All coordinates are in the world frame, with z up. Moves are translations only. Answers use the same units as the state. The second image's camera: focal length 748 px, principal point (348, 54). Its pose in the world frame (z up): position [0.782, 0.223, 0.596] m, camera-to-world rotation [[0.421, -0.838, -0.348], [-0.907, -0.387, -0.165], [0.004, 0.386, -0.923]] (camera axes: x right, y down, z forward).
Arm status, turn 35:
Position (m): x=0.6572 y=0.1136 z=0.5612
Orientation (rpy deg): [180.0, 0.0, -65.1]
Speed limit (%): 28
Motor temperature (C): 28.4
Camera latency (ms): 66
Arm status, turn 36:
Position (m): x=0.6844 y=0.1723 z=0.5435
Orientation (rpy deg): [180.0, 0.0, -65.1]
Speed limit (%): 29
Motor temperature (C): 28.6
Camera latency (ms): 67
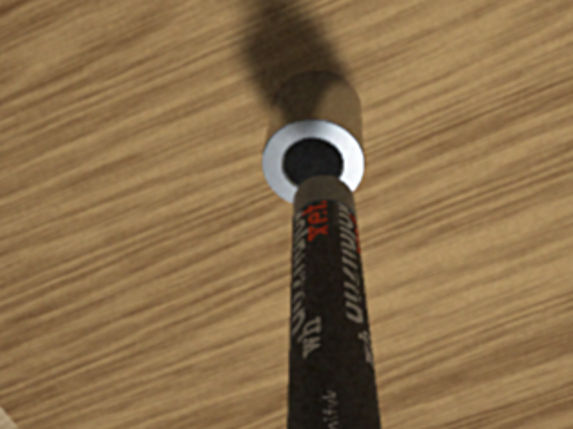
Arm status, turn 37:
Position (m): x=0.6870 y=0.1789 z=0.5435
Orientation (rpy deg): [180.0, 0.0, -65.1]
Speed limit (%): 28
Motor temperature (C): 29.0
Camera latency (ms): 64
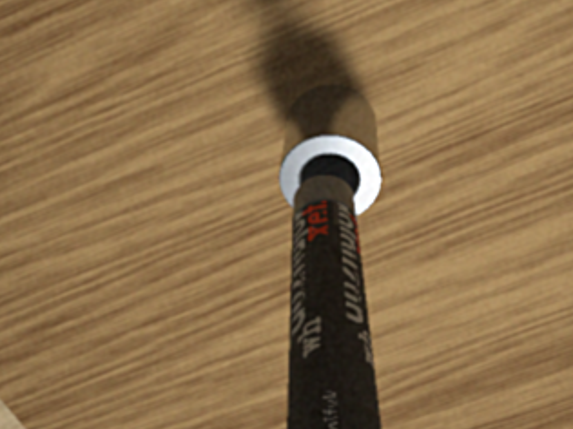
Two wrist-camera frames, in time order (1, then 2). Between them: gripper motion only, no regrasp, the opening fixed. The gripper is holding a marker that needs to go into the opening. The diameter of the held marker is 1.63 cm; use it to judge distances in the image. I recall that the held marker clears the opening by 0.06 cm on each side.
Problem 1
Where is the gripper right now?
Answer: x=0.6870 y=0.1789 z=0.5435

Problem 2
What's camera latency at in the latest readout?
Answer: 64 ms

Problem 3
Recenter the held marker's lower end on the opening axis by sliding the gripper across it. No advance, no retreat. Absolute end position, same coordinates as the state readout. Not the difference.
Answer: x=0.6803 y=0.1746 z=0.5435

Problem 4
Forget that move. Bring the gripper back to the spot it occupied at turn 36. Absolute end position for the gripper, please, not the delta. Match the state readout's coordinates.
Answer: x=0.6844 y=0.1723 z=0.5435

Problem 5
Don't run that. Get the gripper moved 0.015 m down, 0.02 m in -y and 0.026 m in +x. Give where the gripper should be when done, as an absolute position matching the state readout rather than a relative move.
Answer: x=0.7130 y=0.1589 z=0.5285
